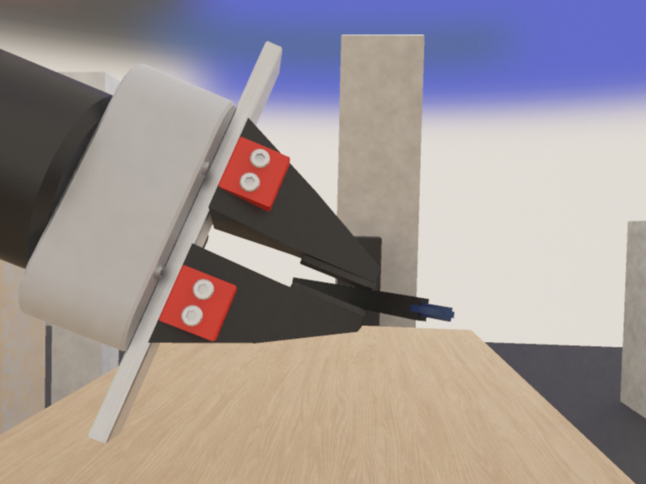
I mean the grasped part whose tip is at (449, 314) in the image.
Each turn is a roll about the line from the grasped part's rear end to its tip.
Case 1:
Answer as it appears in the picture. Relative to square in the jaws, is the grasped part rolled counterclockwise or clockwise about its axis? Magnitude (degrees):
15° counterclockwise
